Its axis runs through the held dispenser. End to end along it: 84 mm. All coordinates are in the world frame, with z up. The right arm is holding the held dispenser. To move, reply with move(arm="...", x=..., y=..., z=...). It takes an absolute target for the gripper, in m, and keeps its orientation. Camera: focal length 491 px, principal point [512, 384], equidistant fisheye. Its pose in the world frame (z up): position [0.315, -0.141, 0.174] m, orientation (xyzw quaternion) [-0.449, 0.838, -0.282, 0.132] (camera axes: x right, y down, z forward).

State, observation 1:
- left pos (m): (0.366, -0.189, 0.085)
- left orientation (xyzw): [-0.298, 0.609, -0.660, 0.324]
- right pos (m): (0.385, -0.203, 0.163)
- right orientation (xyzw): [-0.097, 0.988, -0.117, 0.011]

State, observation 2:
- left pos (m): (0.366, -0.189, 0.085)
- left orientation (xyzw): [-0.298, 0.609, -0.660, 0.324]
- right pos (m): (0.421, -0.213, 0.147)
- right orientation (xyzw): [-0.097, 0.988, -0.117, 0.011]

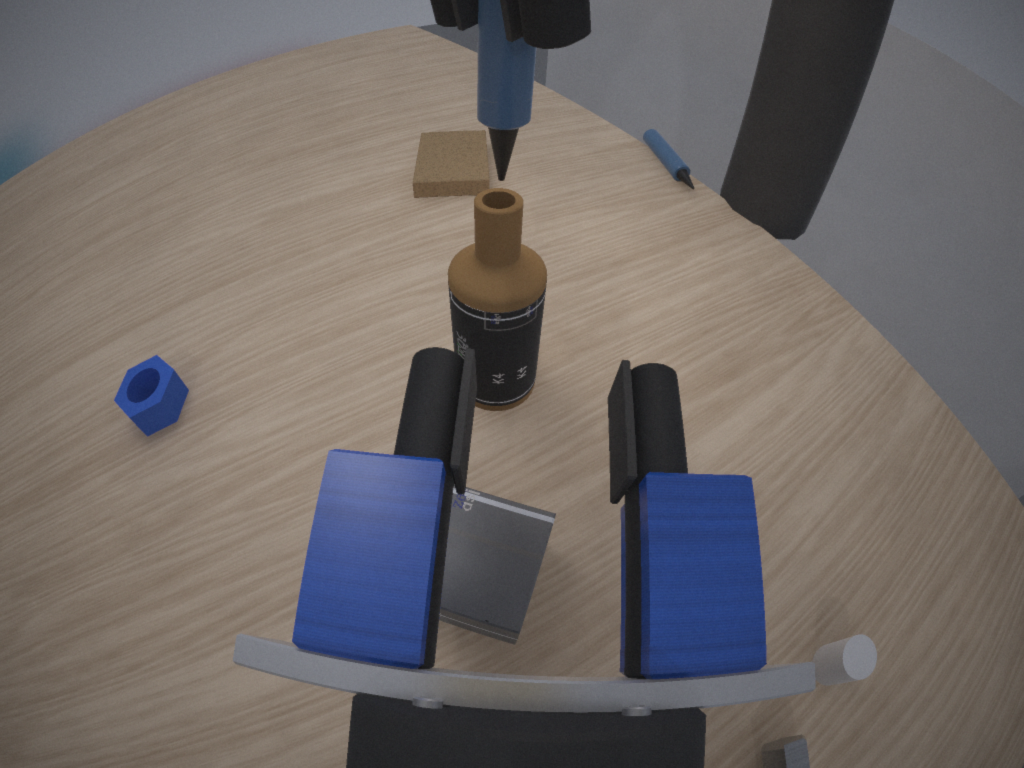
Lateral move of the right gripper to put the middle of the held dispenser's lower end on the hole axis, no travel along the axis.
move(arm="right", x=0.421, y=-0.212, z=0.147)
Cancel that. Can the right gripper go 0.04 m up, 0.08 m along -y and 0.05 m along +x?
move(arm="right", x=0.471, y=-0.293, z=0.187)
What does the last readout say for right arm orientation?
[-0.097, 0.988, -0.117, 0.011]
